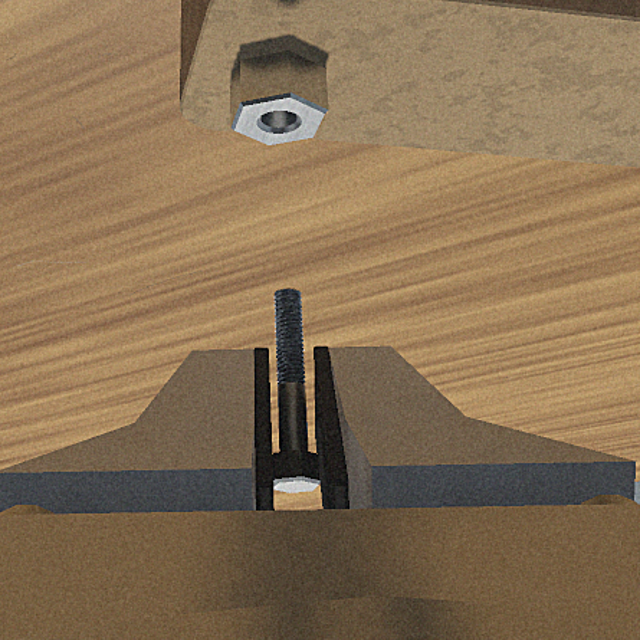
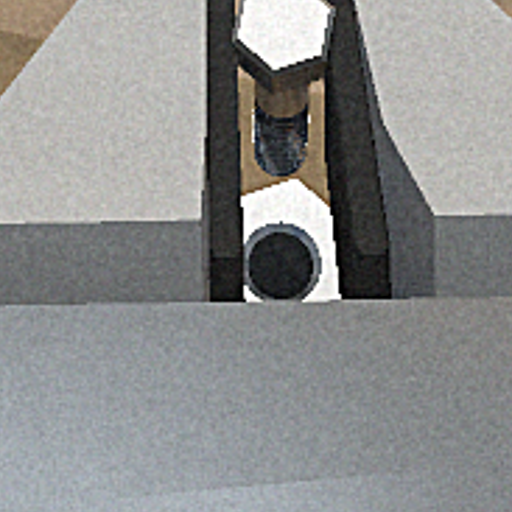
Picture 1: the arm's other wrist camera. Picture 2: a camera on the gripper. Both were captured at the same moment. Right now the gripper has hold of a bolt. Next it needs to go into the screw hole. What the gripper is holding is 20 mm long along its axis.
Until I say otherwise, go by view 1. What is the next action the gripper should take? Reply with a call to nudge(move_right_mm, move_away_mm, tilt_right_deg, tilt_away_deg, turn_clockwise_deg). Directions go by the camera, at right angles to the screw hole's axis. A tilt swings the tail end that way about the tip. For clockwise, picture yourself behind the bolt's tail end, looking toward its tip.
nudge(-0.2, -0.5, 0, 0, 0)
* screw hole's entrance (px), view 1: (279, 122)
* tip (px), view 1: (287, 293)
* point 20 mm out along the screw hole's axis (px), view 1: (285, 283)
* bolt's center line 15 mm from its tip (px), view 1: (293, 433)
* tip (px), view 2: (280, 152)
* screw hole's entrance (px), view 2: (280, 263)
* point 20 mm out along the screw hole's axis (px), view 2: (284, 165)
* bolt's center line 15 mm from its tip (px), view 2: (282, 60)
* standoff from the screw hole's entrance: 20.9 mm
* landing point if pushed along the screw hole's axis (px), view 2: (277, 255)
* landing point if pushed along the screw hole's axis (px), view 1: (280, 124)

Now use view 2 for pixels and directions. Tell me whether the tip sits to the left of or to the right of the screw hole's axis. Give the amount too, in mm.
0.2 mm left
